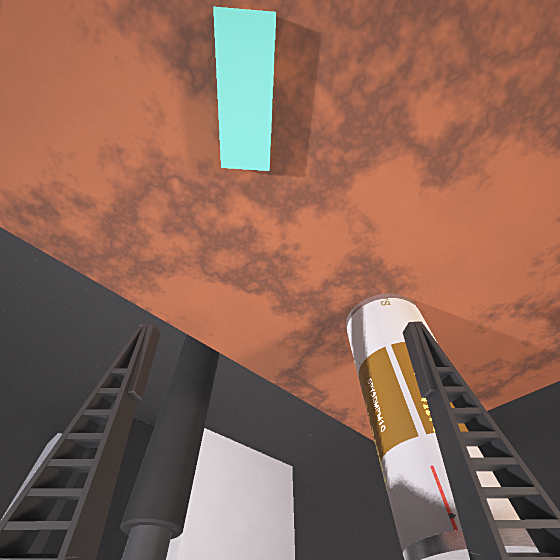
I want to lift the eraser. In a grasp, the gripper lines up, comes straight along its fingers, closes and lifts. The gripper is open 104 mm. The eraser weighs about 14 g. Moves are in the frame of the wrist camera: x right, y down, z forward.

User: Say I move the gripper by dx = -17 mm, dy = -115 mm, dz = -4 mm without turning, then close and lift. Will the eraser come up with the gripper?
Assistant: Yes.
